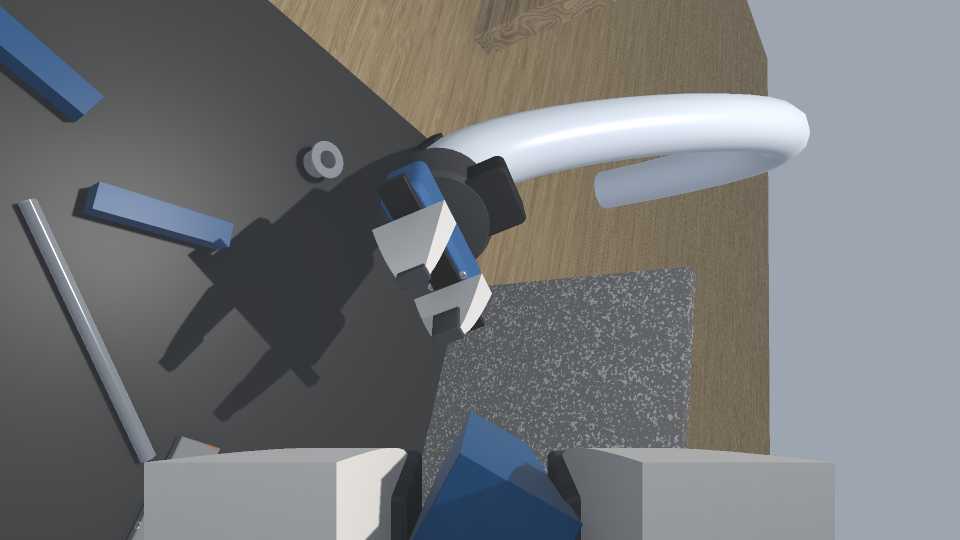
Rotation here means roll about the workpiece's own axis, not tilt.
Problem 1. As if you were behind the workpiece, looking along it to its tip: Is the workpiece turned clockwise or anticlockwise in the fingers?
clockwise
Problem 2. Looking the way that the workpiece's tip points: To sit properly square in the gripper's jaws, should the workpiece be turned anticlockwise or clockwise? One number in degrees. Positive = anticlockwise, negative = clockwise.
29
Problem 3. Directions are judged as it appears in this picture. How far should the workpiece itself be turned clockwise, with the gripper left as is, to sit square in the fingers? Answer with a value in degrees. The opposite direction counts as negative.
-29
